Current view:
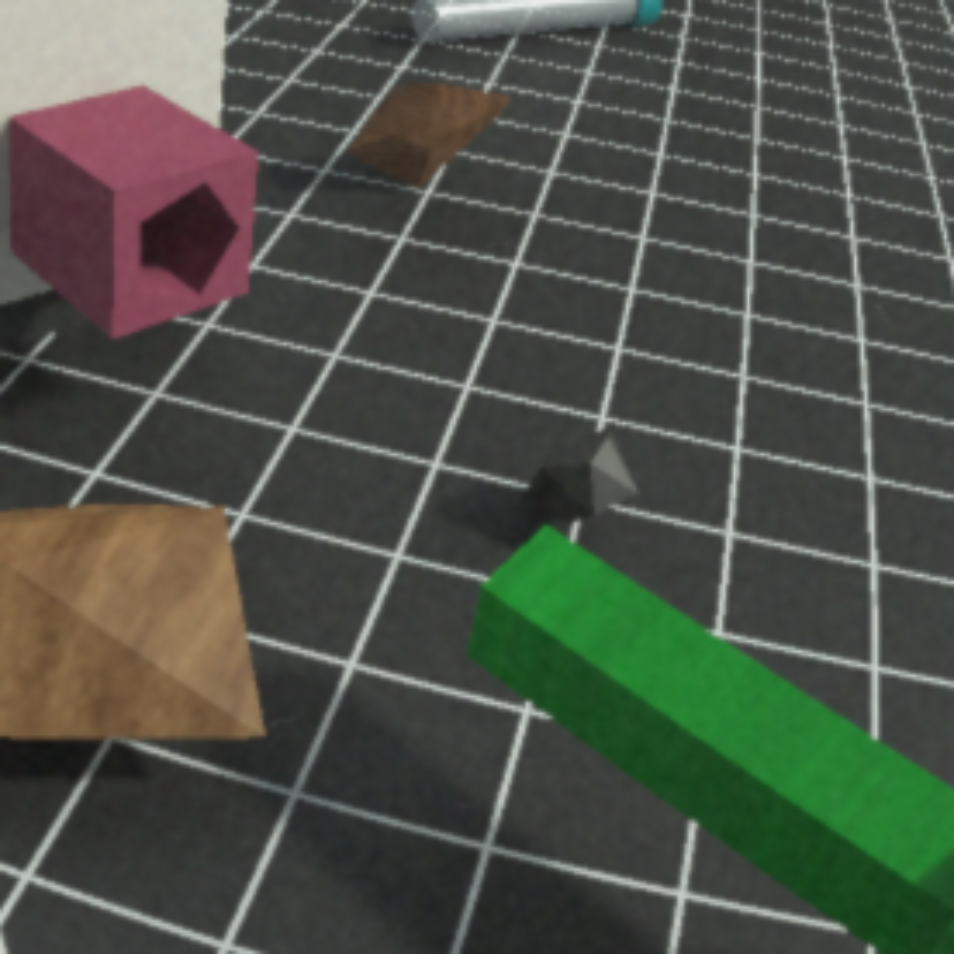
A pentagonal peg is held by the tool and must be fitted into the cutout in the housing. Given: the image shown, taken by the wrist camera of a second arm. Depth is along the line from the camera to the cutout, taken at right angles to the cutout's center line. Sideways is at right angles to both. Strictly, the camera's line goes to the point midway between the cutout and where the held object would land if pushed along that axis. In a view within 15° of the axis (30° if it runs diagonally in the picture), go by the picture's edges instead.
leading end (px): (517, 593)
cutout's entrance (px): (185, 244)
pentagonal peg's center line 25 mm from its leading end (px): (667, 697)
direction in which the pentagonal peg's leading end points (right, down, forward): [-0.64, -0.39, 0.66]
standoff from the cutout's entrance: 80.2 mm
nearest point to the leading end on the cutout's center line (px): (557, 505)
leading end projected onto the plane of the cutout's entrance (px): (161, 319)
